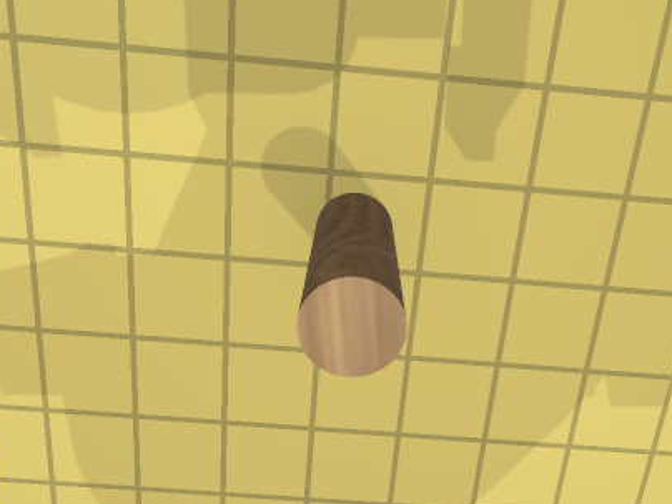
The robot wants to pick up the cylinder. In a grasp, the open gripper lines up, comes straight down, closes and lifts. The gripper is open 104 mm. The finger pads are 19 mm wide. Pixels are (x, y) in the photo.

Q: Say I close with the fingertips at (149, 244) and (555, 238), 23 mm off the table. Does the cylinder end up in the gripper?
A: Yes.
